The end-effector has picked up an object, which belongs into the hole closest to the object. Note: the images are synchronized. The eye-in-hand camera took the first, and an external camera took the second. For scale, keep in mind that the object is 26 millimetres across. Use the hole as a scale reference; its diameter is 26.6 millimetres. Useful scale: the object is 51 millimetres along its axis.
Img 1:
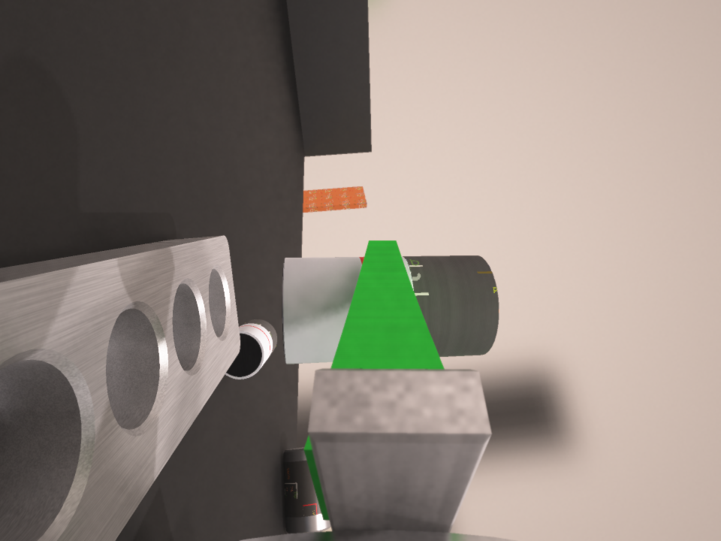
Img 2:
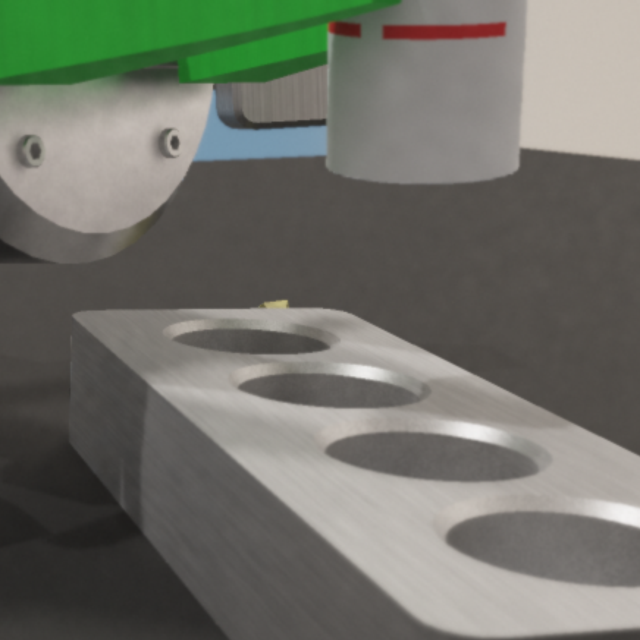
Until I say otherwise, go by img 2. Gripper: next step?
Swing the object's back end 3° to the right and 5° further from the camera, pivoting on its tip. Shift the object 11 mm to the left and 4 mm further from the camera. Then push it straight in.
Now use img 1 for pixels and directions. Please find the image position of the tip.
[284, 310]
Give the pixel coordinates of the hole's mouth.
[141, 366]
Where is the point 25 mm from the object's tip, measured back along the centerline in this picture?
[384, 307]
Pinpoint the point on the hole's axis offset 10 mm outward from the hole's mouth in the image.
[186, 361]
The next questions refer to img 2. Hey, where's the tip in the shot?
[421, 168]
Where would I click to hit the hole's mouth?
[328, 383]
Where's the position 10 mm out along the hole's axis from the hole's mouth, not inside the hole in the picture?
[333, 316]
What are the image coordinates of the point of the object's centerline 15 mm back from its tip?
[425, 57]
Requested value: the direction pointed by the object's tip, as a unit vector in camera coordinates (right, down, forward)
[0.02, 0.94, 0.33]
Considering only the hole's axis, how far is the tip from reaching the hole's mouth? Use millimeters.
32 mm
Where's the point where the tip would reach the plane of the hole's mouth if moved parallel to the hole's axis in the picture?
[402, 395]
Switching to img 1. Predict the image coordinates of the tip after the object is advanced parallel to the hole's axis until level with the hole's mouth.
[151, 322]
